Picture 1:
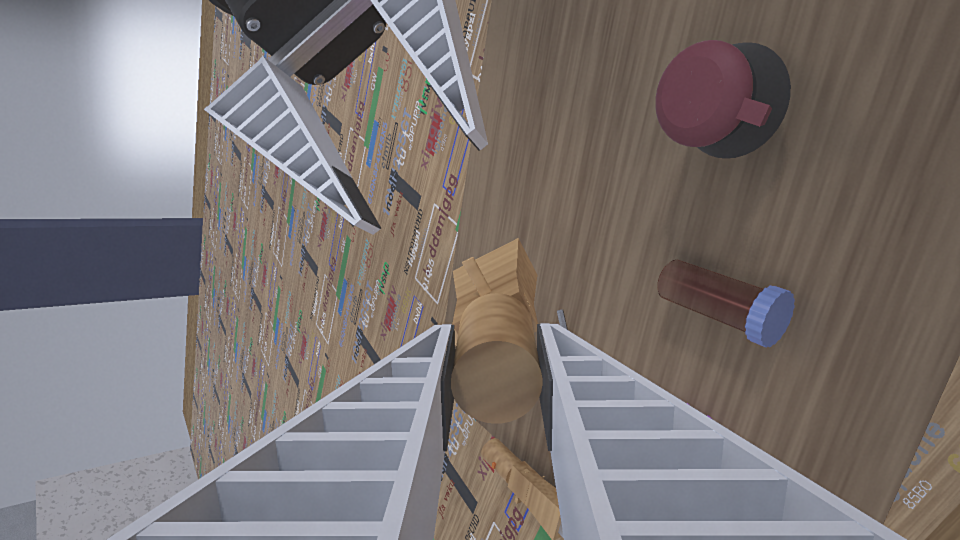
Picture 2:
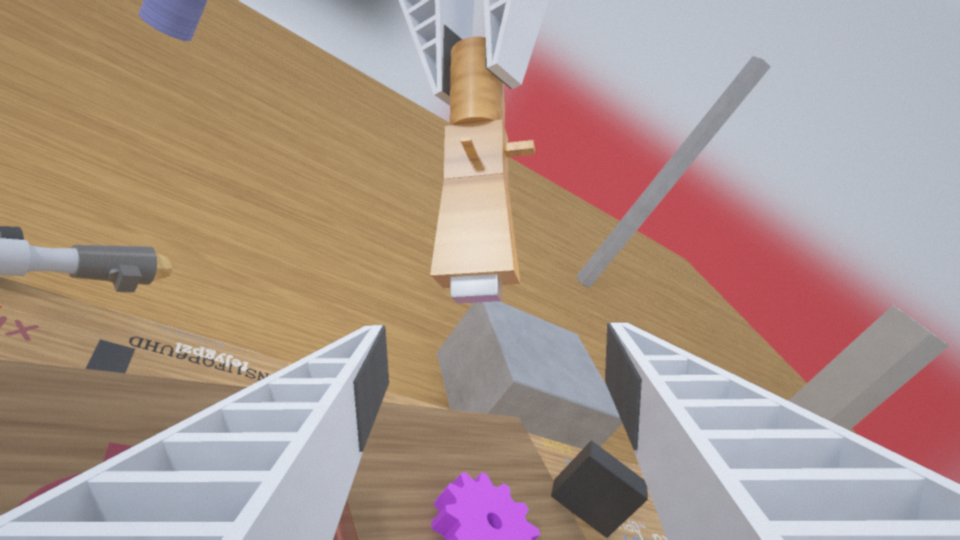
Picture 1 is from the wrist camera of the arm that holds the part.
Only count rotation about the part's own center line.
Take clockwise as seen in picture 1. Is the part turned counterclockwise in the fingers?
Yes
